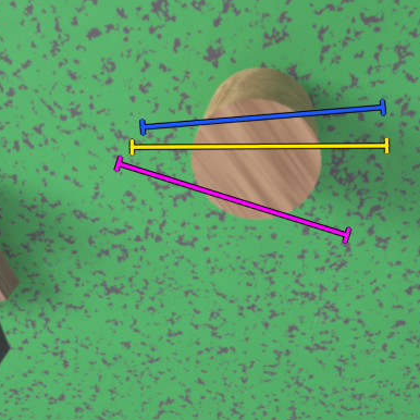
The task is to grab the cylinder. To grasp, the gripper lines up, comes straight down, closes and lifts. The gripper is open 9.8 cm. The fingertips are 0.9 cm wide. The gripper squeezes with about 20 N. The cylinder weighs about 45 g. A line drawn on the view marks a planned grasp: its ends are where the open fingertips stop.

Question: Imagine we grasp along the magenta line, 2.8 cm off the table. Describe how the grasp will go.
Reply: A finger catches its edge, and pushes it aside.
